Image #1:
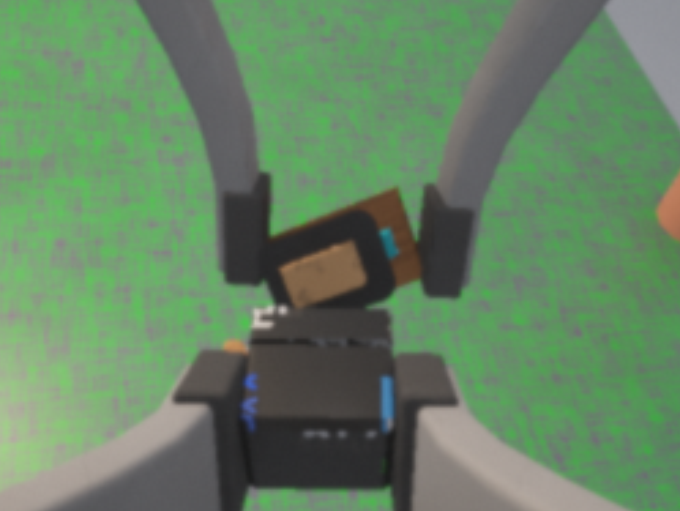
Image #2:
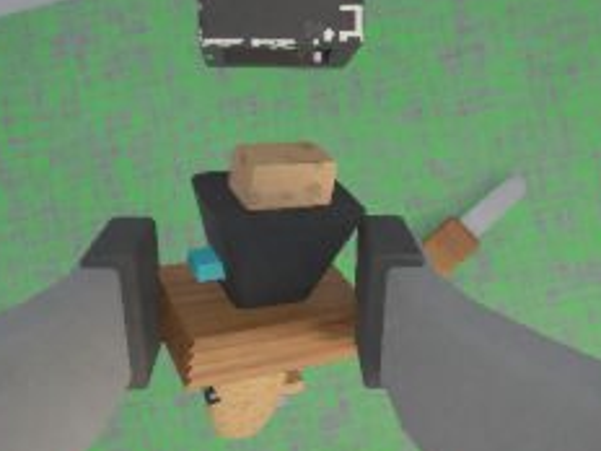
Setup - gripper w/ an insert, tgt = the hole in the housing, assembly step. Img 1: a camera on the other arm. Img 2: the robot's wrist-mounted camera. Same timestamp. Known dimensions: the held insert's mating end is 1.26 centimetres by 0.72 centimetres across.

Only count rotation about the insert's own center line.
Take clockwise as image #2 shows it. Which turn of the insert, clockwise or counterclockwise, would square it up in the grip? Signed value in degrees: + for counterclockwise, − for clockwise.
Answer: -24.6
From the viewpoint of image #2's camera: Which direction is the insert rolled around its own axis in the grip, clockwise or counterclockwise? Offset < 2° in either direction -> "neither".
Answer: counterclockwise
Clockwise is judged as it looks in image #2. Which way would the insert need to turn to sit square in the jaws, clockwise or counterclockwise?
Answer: clockwise
